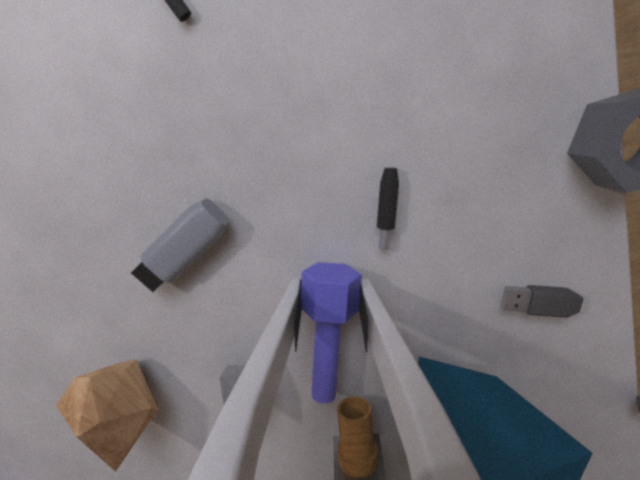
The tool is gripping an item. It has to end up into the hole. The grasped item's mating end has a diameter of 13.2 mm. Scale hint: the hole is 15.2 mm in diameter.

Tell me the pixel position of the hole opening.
(353, 408)

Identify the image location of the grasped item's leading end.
(323, 394)

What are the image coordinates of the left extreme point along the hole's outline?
(339, 409)

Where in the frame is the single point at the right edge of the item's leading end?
(335, 395)

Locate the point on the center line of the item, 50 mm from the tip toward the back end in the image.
(329, 311)

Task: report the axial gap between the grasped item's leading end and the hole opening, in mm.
7 mm

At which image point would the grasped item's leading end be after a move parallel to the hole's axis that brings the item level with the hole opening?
(324, 405)

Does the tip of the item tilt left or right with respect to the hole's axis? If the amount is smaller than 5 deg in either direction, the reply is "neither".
Left

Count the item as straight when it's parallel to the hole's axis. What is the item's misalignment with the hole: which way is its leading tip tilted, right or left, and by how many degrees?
Left, 9 degrees

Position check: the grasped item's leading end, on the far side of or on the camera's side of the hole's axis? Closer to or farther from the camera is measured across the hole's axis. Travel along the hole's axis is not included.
Far side

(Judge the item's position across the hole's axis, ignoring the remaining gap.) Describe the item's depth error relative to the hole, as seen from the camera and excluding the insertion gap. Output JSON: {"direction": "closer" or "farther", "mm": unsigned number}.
{"direction": "farther", "mm": 4}

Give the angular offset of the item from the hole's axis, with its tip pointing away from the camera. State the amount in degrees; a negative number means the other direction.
0

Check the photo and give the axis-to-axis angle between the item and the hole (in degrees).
9 deg
